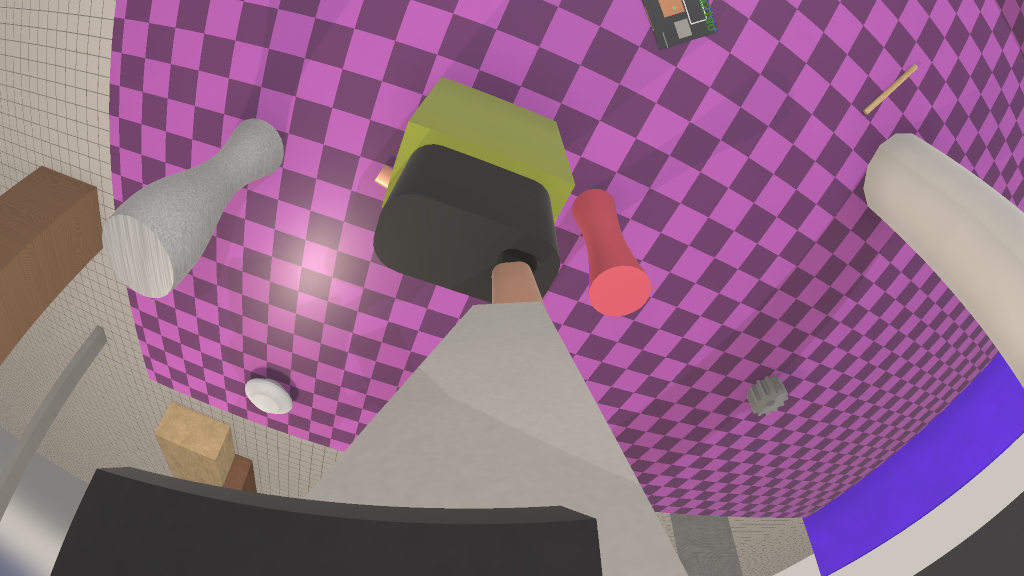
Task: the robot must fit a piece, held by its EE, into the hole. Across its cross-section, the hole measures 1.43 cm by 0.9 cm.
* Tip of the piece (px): (511, 274)
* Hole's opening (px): (518, 262)
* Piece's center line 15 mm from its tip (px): (513, 285)
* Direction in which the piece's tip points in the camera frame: [-0.05, -0.27, 0.96]
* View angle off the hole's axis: 34°
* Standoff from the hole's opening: 3.5 mm
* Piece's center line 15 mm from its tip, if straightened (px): (511, 301)
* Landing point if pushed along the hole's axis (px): (511, 268)
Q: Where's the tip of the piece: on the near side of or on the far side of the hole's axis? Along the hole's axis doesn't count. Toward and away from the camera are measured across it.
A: Far side
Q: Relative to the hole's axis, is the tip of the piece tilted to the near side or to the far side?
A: Far side
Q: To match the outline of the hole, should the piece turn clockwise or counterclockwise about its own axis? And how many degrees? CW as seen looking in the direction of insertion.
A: 27° clockwise
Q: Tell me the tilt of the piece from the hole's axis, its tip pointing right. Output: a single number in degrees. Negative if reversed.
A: -3
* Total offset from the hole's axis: 3.7 mm
